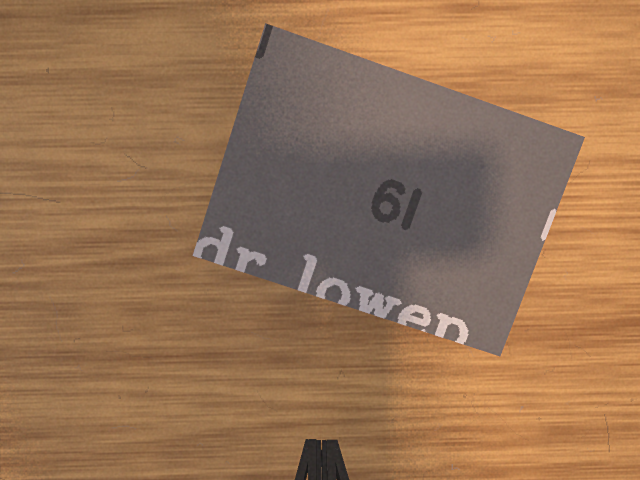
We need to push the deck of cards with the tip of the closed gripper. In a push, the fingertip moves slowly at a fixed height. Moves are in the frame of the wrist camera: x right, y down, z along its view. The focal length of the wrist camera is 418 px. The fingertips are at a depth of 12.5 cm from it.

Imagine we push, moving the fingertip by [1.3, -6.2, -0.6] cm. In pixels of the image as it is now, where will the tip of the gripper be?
[368, 236]

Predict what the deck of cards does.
It slides along with almost no turn.

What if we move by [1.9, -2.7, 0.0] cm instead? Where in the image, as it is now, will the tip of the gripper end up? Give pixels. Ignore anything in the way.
[385, 355]
